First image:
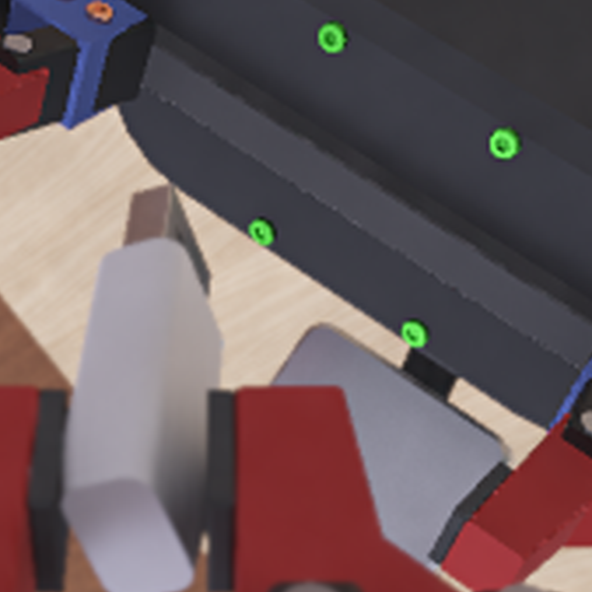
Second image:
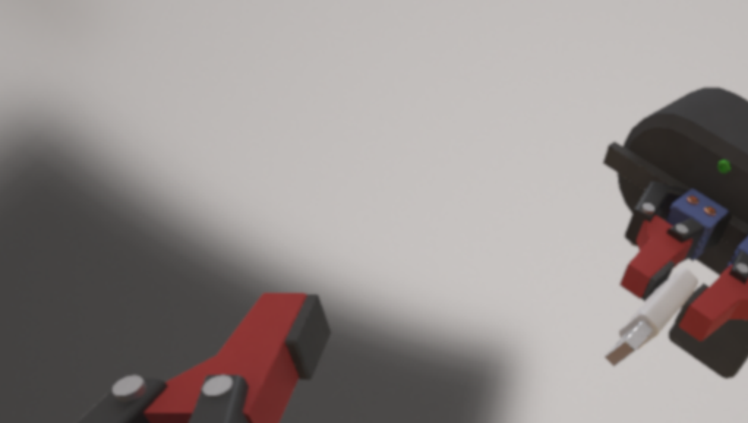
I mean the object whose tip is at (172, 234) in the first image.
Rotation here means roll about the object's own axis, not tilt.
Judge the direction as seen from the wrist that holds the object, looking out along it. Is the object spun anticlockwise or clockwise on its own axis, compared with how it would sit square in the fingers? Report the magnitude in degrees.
19 deg anticlockwise
